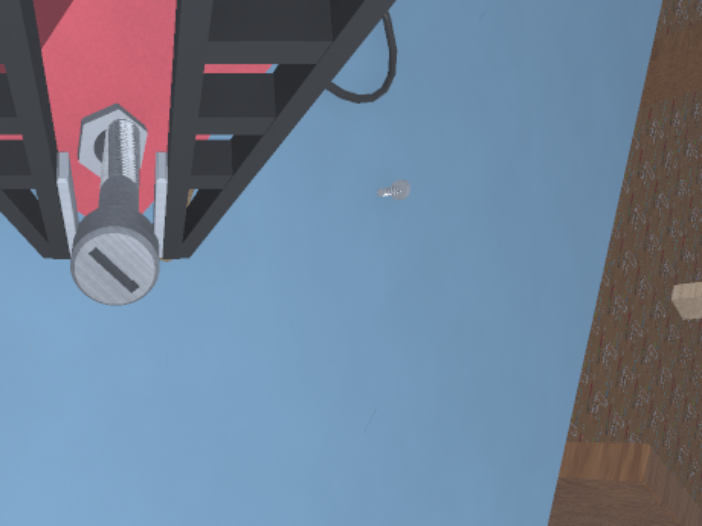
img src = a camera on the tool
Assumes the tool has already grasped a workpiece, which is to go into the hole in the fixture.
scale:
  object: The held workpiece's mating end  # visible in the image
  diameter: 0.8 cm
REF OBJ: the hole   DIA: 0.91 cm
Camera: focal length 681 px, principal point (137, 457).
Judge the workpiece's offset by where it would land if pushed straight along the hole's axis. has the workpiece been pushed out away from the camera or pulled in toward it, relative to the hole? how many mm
pulled in toward the camera, 5.0 mm

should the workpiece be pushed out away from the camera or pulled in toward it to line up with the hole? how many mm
pushed out away from the camera, 5.0 mm

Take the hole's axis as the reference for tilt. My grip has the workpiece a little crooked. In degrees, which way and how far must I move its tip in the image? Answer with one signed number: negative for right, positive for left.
8°

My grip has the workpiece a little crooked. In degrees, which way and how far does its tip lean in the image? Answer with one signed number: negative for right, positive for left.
-8°

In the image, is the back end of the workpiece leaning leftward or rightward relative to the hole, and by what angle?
Leftward, 8°

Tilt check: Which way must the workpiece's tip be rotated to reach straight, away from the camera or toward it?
The tip must be rotated 6° toward the camera.

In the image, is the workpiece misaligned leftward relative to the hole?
No

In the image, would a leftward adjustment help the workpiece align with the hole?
Yes
